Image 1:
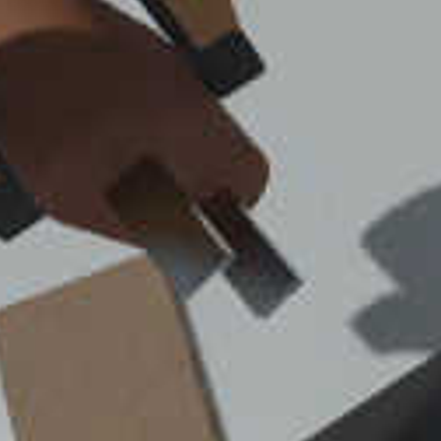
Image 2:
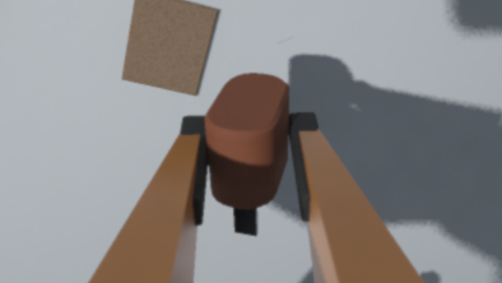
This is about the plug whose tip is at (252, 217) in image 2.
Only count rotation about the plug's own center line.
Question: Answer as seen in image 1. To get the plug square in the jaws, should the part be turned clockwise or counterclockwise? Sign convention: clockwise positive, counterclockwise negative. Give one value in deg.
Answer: 16
